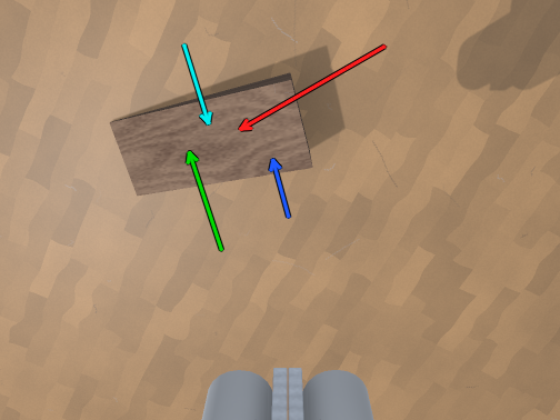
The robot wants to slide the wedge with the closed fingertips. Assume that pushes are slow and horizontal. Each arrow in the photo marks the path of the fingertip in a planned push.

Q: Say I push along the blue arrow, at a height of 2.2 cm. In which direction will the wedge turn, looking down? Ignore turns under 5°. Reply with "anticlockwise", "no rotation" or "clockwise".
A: anticlockwise
